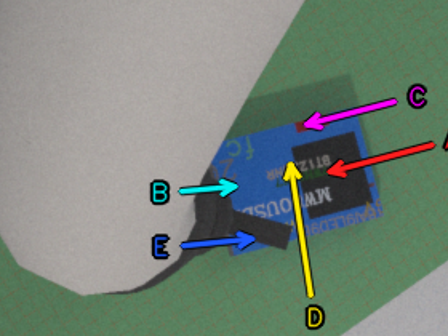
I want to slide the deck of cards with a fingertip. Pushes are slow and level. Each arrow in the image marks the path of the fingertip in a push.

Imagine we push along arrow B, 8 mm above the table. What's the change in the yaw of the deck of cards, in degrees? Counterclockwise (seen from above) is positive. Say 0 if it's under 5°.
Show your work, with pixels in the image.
The push goes from (181, 191) to (234, 186).
In the image, it goes mostly right.
The center of mass is at (293, 181).
The push's line passes through the center of mass.
Pushing right, through the center of mass, slides it with almost no turn.
Answer: 0
